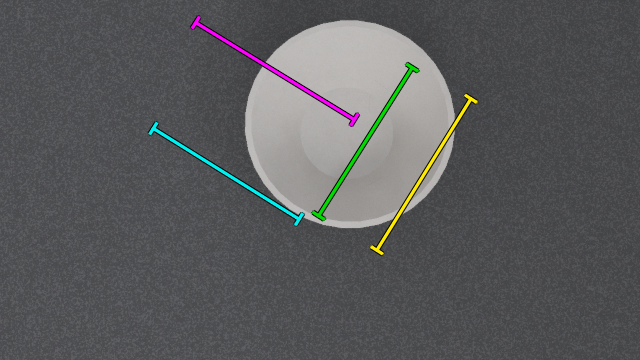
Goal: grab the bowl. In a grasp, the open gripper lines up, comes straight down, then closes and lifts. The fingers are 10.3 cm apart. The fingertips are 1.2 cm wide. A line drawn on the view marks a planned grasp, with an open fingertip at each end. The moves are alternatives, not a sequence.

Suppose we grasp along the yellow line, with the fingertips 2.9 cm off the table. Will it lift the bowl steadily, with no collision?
No

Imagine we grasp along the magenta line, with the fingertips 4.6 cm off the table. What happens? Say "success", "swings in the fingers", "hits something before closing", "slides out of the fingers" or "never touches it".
never touches it
